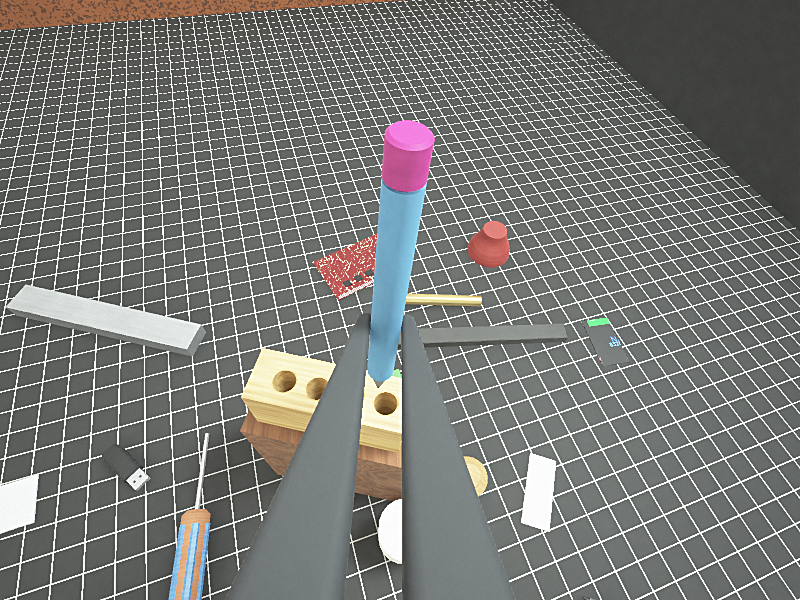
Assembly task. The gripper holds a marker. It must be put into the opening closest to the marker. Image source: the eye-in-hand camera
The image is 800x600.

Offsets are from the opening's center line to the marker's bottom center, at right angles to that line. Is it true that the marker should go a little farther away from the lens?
Yes

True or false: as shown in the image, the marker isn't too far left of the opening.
False

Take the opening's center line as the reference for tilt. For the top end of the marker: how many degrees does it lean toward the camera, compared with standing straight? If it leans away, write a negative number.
-3°

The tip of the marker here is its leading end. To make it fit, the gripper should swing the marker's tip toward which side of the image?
Right
